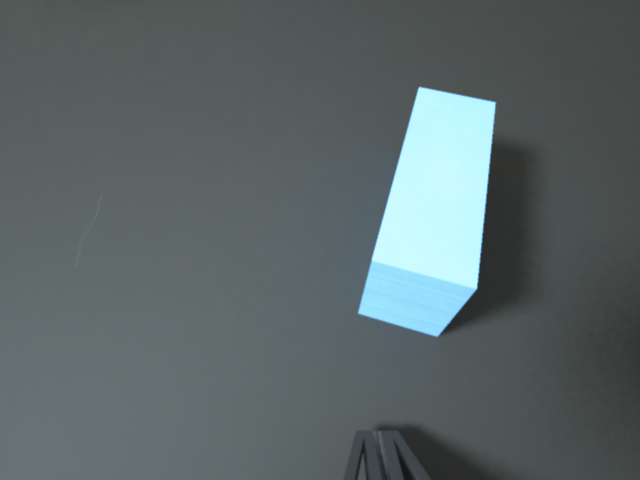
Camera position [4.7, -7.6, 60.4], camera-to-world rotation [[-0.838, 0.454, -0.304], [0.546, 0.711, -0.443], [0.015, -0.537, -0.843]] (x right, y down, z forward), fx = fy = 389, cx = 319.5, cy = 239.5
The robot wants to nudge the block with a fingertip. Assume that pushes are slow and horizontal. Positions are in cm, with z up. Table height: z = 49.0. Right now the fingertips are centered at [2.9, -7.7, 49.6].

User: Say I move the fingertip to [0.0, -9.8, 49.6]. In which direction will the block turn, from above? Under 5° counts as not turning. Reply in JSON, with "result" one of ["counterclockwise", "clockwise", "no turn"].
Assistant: {"result": "no turn"}

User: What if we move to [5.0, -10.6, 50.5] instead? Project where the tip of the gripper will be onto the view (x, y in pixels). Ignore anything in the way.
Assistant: [237, 374]

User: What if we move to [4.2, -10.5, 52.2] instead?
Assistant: [264, 338]
